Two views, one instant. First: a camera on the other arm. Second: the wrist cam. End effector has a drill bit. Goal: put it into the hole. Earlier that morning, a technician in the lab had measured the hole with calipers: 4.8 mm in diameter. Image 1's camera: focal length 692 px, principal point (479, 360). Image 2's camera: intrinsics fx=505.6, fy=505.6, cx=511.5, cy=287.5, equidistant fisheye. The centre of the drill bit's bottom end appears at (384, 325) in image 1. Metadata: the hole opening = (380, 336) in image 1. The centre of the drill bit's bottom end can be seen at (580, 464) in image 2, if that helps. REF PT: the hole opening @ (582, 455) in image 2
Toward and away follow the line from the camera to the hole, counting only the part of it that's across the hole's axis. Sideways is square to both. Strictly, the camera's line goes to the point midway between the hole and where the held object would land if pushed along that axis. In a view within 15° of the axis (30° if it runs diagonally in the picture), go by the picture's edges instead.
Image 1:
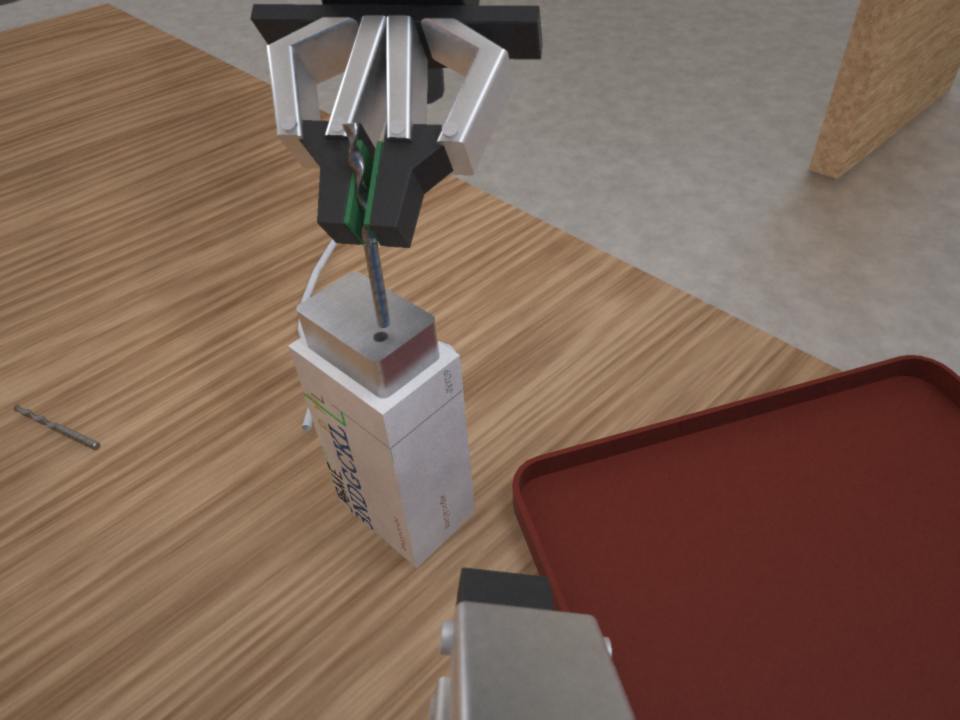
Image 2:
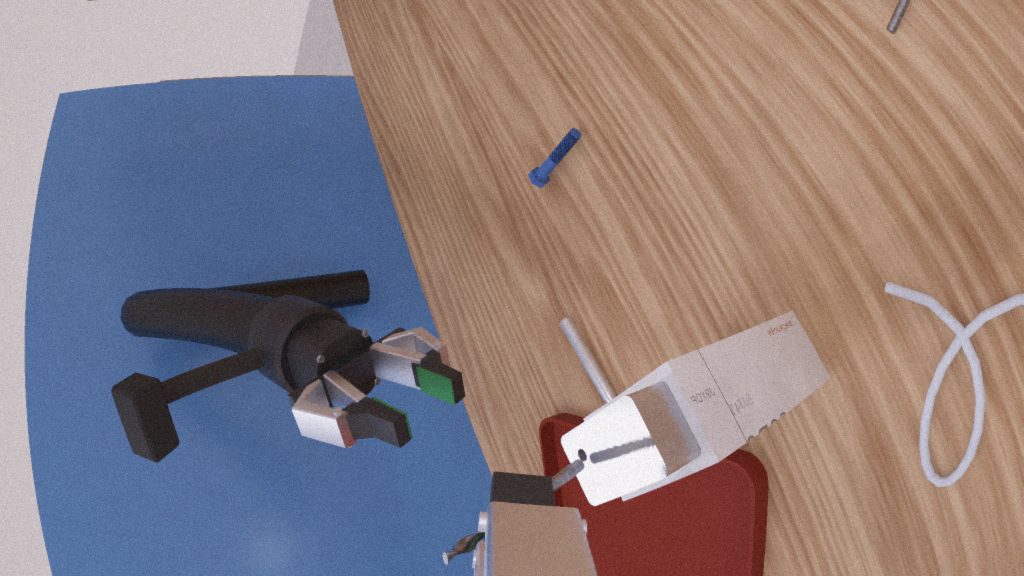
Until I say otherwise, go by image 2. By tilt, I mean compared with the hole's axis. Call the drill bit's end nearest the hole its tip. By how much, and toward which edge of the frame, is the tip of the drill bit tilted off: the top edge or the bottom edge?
9° toward the top edge
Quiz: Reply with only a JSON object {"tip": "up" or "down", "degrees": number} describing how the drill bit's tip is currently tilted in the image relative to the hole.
{"tip": "up", "degrees": 9}
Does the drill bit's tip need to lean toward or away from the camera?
It needs to lean toward the camera.
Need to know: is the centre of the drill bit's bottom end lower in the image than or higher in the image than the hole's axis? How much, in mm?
2.5 mm lower
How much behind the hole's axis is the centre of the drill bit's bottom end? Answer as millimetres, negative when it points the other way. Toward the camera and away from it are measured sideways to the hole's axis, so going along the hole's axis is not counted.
-0.5
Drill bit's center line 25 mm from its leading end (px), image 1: (371, 249)
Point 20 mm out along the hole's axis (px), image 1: (370, 286)
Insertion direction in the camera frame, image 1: [0.05, 0.72, 0.69]
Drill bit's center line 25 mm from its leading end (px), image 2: (533, 498)
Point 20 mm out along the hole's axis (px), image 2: (534, 475)
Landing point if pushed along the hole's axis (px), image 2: (586, 461)
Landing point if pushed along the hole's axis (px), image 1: (385, 332)
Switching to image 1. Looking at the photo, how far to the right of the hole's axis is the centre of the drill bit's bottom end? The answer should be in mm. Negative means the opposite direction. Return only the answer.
1.9
